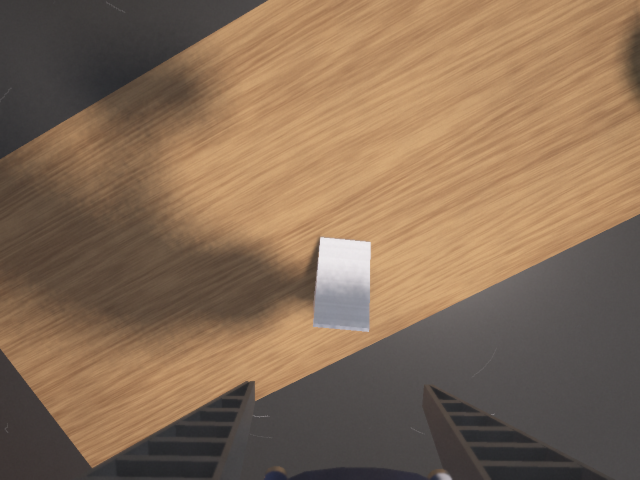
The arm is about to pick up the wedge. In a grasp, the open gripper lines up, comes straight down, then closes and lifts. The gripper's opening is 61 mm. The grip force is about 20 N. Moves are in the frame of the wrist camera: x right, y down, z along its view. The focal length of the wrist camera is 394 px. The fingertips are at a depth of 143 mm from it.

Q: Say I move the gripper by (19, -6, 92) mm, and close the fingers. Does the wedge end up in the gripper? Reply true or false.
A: false

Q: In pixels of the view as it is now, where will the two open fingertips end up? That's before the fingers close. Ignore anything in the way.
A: (312, 322) and (415, 324)

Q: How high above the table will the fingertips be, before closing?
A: 15 mm

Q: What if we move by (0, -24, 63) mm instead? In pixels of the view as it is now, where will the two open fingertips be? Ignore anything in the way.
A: (274, 298) and (391, 301)

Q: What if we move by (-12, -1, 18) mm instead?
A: (232, 372) and (381, 375)
